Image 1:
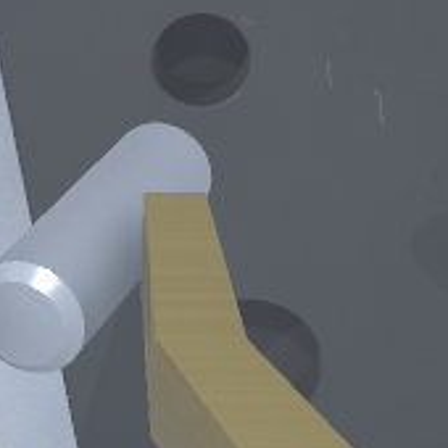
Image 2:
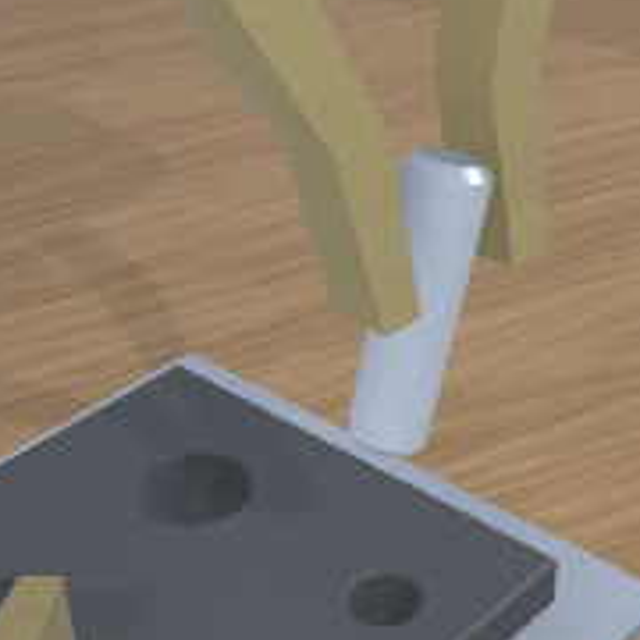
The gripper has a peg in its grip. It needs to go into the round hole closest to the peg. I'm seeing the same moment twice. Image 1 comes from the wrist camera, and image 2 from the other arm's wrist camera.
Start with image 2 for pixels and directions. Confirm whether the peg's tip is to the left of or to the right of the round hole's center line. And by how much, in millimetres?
right, 1.0 mm

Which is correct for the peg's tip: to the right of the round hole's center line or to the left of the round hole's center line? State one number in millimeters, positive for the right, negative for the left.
1.0

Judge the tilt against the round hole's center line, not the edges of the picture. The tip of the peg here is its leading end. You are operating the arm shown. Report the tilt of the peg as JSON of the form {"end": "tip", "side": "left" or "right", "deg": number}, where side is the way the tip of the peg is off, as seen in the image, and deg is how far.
{"end": "tip", "side": "left", "deg": 14}

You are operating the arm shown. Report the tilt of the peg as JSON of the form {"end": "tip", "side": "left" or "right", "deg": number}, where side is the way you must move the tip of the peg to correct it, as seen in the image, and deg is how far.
{"end": "tip", "side": "right", "deg": 14}

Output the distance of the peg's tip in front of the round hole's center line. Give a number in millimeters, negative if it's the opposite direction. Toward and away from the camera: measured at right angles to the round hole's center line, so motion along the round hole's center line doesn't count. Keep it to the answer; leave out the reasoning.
-4.7

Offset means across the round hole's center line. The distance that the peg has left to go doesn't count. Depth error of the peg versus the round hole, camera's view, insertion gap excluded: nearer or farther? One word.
farther

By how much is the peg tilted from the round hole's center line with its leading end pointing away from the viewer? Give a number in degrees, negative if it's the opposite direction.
-11

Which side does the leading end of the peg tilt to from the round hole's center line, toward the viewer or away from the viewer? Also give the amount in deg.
toward, 11 degrees
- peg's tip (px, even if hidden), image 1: [166, 167]
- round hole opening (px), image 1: [201, 62]
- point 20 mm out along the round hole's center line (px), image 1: [199, 119]
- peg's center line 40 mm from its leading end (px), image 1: [24, 320]
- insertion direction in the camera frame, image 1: [0.09, -0.45, 0.89]
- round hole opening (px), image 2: [383, 598]
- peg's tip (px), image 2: [384, 442]
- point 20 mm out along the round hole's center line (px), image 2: [379, 500]
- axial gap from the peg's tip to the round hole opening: 27.0 mm
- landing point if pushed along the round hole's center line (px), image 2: [389, 578]
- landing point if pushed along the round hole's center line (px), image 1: [172, 84]
